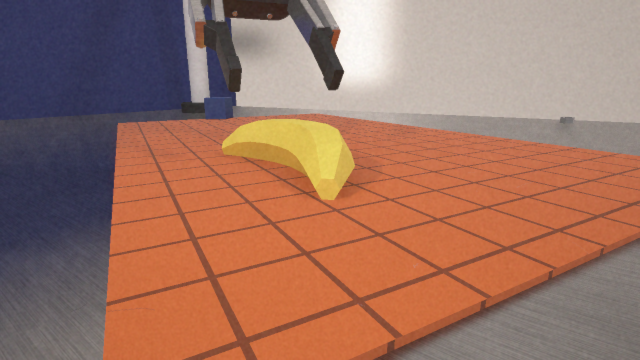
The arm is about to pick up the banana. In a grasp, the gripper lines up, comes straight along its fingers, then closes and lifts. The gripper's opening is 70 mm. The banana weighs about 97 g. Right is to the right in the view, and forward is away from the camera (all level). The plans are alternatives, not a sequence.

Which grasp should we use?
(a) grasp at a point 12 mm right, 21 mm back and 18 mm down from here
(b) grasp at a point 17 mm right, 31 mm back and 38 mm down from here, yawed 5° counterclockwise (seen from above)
(b)

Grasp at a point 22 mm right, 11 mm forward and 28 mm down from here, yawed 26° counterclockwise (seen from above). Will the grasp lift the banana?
No.

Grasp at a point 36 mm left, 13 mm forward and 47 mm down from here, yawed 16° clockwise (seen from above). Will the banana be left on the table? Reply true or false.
true

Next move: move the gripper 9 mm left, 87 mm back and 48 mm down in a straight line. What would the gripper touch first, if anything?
The banana

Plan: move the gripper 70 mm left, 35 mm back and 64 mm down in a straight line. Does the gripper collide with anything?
Yes

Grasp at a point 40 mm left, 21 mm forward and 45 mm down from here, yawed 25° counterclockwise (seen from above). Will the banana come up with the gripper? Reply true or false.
false

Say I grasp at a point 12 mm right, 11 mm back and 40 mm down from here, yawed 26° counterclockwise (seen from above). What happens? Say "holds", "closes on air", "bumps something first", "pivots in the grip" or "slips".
holds
